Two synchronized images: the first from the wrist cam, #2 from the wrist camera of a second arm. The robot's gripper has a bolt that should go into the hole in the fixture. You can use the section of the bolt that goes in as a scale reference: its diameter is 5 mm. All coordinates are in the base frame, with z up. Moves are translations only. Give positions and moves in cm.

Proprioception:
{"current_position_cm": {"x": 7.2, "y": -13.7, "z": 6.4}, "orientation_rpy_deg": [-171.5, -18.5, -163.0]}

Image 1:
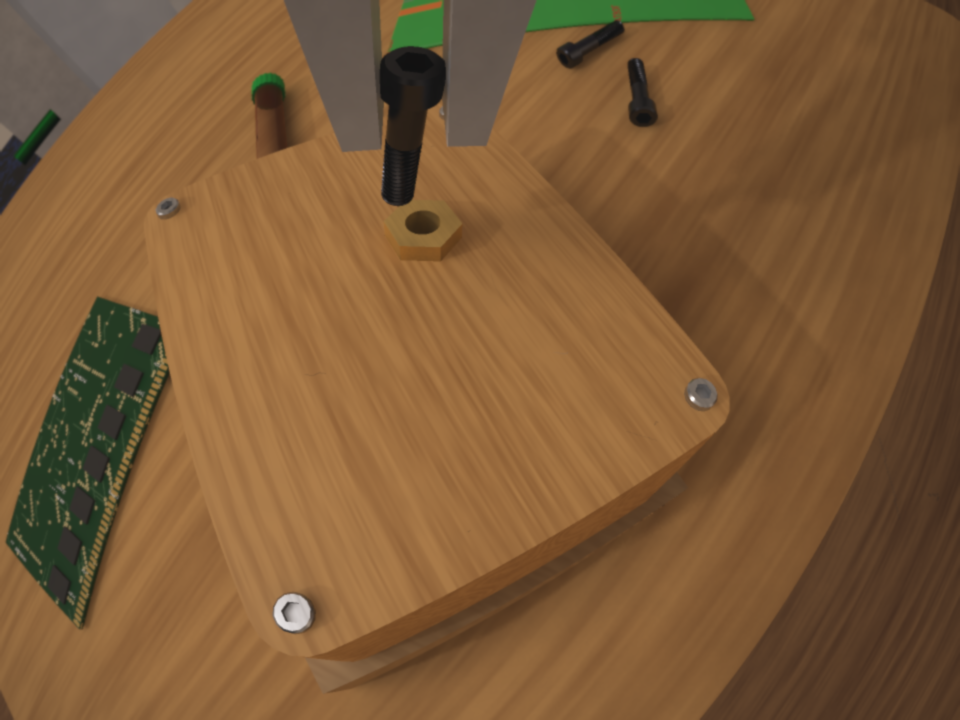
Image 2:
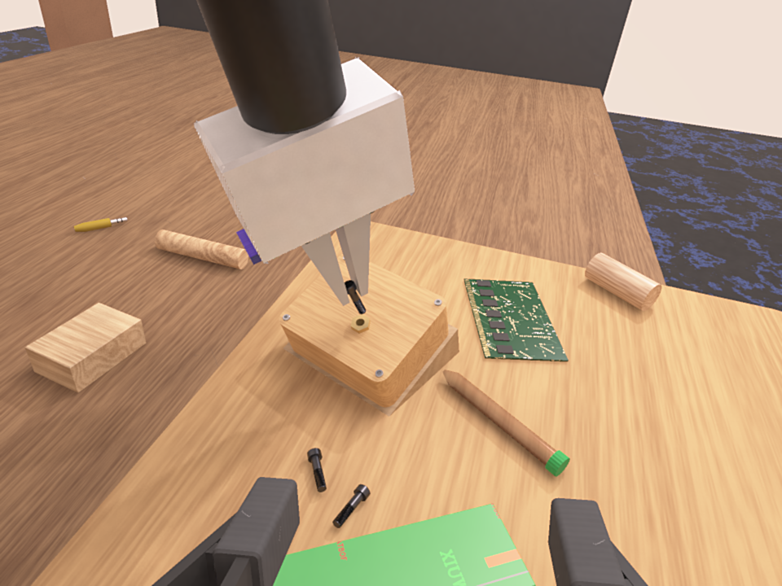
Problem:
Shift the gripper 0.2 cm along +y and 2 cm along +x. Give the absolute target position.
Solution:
{"x": 9.2, "y": -13.5, "z": 6.4}
